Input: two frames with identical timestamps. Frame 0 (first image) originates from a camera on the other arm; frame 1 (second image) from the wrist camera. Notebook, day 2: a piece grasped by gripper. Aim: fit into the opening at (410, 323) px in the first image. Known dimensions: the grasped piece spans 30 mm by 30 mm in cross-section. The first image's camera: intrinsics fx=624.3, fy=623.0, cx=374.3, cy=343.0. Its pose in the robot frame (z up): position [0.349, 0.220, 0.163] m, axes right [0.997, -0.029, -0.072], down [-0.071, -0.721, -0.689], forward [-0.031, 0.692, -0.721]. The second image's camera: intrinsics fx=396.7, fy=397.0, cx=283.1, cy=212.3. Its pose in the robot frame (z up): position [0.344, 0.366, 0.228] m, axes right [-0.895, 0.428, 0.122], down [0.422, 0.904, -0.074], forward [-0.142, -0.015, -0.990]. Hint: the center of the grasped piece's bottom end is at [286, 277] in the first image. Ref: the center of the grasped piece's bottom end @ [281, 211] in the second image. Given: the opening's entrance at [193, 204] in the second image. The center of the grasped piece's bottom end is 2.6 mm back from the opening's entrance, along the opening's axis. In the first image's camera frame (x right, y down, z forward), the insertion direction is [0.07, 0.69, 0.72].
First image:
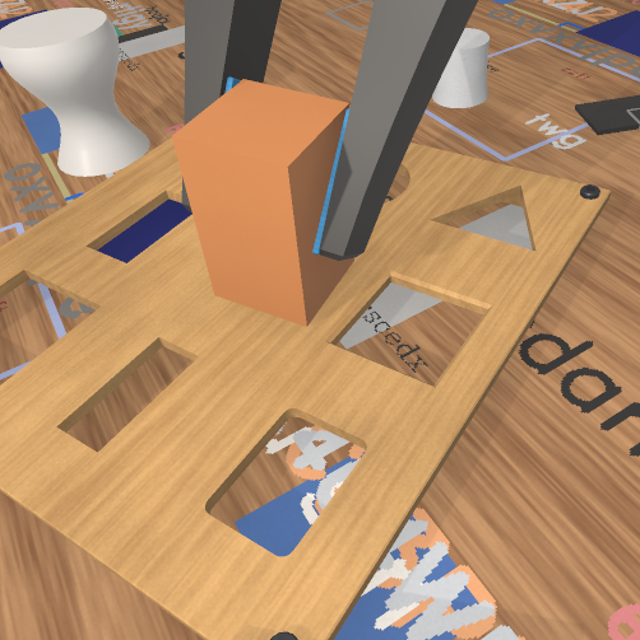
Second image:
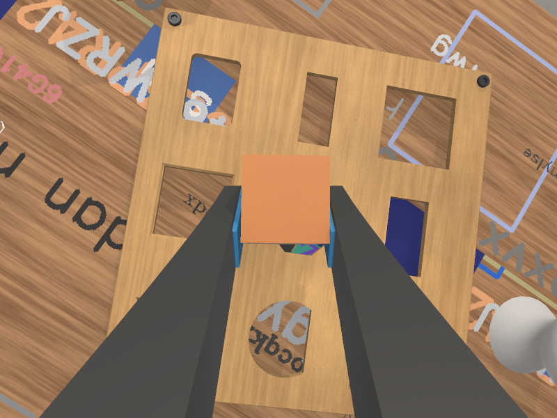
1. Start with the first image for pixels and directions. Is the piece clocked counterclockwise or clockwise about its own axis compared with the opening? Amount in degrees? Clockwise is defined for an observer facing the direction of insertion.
counterclockwise, 8°

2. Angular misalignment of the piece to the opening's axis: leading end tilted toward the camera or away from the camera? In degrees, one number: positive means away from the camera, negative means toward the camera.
3

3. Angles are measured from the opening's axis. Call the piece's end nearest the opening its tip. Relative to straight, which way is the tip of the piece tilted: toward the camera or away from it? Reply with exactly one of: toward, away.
away

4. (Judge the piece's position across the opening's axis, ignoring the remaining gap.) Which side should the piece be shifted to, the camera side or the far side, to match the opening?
The camera side, 23 mm.

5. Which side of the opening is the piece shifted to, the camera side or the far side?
The far side, 23 mm.

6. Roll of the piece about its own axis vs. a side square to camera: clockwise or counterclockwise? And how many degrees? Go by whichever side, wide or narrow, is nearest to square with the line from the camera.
clockwise, 35°
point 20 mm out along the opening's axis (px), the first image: [407, 266]
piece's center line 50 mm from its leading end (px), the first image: [263, 120]
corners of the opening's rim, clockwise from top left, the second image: [164, 165], [232, 176], [222, 243], [152, 233]
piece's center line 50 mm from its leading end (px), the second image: [285, 198]
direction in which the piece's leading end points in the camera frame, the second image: [-0.04, 0.09, 1.00]
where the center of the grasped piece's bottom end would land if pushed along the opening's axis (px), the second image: [280, 212]
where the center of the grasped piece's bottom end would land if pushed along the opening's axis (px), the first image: [287, 284]
